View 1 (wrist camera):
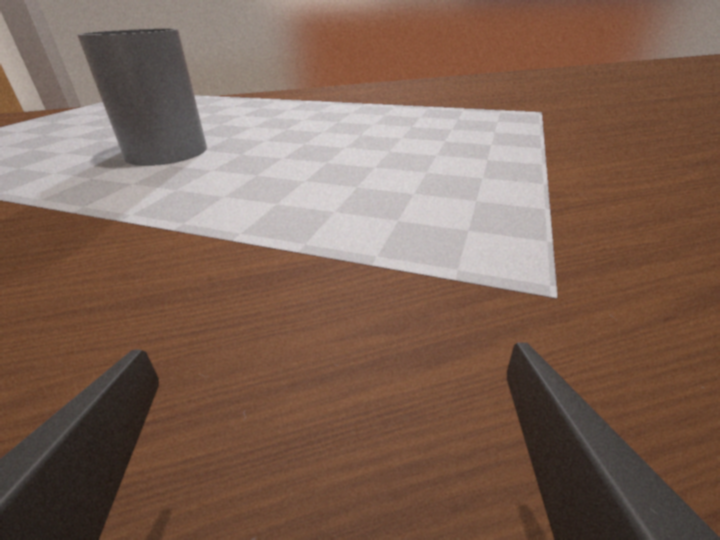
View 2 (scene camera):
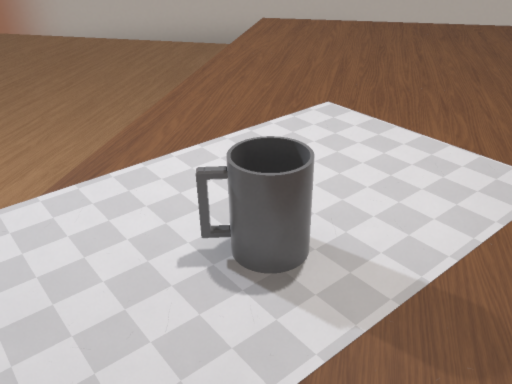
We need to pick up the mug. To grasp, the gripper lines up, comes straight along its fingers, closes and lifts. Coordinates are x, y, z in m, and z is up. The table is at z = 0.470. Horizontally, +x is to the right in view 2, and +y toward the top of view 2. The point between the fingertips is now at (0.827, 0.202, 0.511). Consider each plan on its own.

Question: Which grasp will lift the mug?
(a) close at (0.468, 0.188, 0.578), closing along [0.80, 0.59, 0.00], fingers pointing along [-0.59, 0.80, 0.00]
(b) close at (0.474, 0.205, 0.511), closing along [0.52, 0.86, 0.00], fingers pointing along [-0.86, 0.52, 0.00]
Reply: (b)
